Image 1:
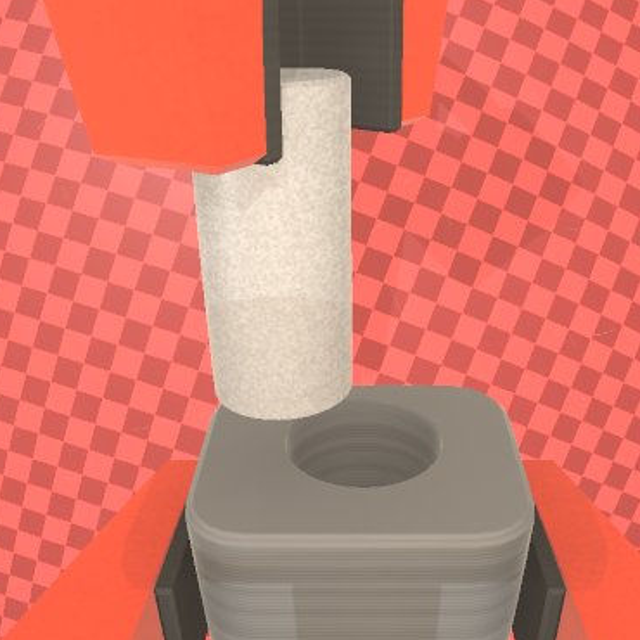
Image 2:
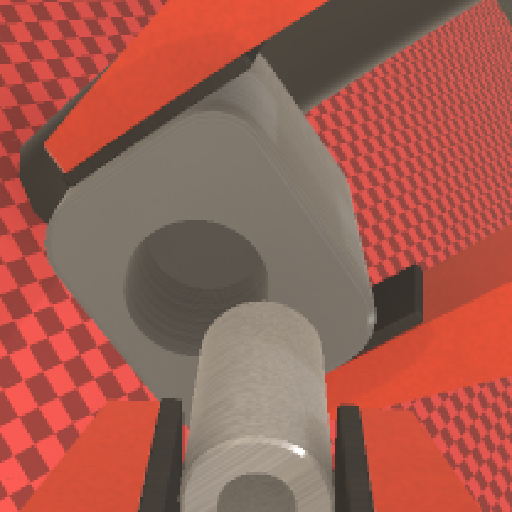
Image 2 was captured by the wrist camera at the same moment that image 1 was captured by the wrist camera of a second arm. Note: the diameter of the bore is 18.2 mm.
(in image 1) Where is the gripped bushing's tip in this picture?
(283, 382)
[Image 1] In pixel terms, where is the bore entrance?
(363, 439)
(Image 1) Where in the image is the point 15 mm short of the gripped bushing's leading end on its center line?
(275, 246)
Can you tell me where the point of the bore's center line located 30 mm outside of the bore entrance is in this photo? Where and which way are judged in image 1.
(364, 183)
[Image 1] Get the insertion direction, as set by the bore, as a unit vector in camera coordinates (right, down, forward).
[0.00, 0.78, 0.63]
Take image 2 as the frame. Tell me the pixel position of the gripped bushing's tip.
(261, 357)
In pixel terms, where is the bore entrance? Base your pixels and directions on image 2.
(196, 289)
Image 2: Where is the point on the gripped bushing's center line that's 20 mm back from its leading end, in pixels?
(258, 444)
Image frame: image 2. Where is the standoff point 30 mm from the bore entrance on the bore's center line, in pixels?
(174, 404)
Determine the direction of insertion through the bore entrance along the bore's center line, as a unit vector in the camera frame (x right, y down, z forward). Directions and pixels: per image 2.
[0.01, -0.52, 0.86]
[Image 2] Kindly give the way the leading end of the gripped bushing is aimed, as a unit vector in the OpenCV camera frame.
[0.01, -0.52, 0.86]
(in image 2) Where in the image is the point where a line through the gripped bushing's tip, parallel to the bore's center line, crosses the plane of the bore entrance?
(262, 323)
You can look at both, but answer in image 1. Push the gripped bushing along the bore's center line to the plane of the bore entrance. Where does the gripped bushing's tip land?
(288, 461)
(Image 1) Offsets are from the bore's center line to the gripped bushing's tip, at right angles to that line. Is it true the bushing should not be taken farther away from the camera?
No
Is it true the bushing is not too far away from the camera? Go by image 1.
Yes
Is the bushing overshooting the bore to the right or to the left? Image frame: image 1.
left
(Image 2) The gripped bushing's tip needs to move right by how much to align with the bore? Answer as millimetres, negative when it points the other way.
-8.7
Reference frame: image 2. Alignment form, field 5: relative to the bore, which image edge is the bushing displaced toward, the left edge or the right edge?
Right edge
